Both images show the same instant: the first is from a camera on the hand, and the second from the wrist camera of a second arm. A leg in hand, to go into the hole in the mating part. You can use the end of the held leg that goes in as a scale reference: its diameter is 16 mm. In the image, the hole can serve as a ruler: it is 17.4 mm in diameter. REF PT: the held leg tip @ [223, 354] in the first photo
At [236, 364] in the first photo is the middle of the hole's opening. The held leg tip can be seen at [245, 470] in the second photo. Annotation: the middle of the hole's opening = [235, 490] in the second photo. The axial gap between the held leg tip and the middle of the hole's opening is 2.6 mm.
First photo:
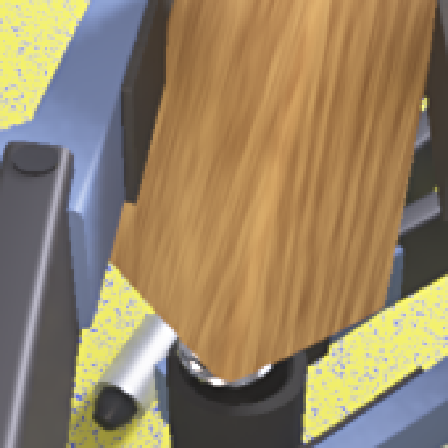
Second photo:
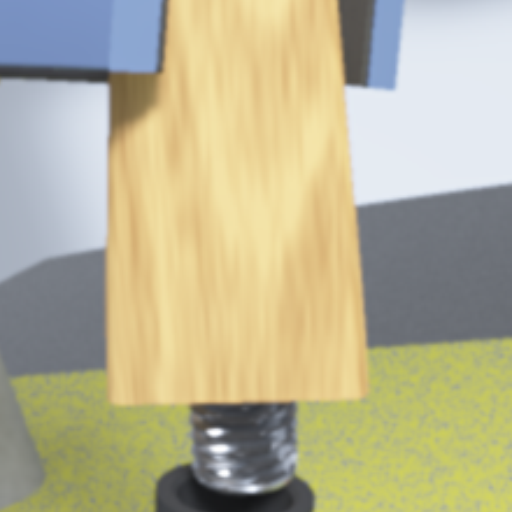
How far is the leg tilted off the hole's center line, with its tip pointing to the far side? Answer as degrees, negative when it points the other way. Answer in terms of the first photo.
0.9

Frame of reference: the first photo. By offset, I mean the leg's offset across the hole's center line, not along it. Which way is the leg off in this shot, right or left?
It's off to the left.

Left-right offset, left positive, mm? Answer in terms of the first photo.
2 mm

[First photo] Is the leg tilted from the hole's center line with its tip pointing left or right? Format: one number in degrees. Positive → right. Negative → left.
-8.8

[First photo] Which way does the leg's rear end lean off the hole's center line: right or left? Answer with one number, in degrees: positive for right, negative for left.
8.8
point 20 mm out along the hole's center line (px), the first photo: [237, 281]
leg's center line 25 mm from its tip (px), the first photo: [248, 250]
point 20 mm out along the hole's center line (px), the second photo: [245, 360]
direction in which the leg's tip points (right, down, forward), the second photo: [0.02, 0.90, 0.43]
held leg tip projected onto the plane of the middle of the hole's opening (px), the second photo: [244, 486]
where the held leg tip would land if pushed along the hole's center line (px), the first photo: [223, 364]
